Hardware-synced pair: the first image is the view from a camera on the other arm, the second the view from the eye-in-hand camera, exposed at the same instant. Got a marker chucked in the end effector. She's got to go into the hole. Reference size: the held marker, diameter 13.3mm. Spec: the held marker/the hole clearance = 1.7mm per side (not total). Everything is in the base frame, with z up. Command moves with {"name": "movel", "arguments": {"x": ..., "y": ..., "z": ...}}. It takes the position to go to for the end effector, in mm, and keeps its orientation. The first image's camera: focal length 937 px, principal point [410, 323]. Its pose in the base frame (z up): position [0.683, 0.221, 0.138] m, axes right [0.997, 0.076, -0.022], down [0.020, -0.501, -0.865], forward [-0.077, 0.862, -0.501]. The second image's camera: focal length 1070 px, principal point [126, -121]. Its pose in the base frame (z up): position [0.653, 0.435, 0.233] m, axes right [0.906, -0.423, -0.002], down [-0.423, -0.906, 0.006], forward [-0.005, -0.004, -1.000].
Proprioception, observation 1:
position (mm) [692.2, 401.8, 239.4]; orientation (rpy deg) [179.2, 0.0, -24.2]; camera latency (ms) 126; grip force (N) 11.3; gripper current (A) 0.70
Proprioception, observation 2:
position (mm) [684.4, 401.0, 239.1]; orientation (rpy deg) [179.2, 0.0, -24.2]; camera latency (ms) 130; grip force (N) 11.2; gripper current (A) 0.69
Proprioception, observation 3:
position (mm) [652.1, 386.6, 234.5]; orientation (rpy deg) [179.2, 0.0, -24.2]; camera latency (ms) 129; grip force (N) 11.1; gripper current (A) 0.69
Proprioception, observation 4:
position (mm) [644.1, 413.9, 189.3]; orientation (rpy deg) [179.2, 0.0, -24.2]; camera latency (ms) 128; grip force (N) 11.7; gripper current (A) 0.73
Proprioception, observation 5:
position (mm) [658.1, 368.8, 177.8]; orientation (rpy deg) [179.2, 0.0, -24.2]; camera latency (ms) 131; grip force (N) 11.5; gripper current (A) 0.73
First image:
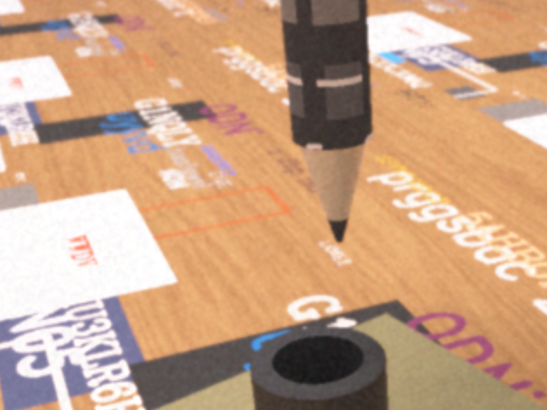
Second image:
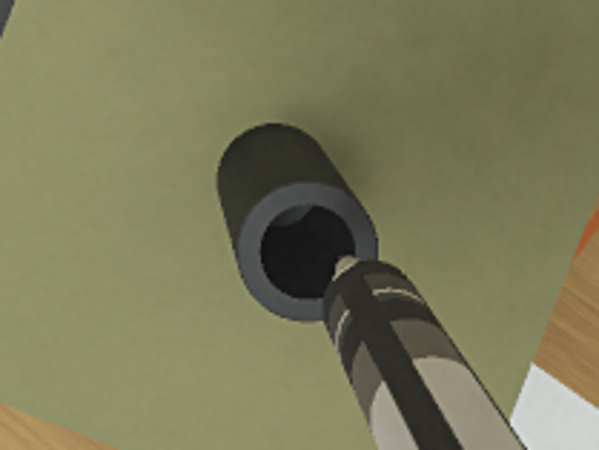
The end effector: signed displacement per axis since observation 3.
[6.0, -17.8, -56.7]
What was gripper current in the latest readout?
0.73 A
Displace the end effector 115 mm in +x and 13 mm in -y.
{"name": "movel", "arguments": {"x": 773.1, "y": 355.8, "z": 177.8}}
